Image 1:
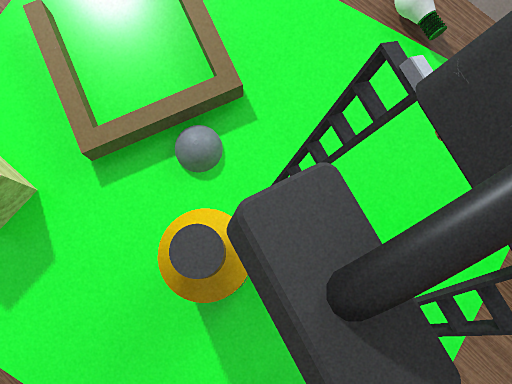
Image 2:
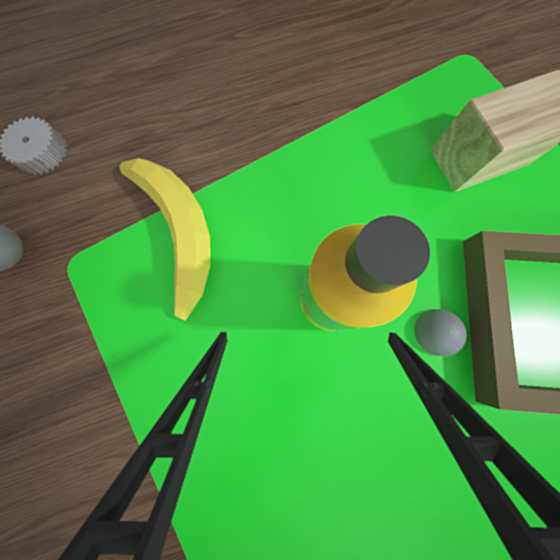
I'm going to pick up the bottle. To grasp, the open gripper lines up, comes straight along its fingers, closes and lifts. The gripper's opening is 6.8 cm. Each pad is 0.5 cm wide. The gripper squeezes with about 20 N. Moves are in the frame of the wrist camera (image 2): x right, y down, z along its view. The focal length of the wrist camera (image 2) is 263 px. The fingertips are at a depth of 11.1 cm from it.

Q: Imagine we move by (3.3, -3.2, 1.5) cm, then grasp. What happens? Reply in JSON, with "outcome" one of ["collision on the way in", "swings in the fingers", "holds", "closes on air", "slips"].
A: {"outcome": "holds"}
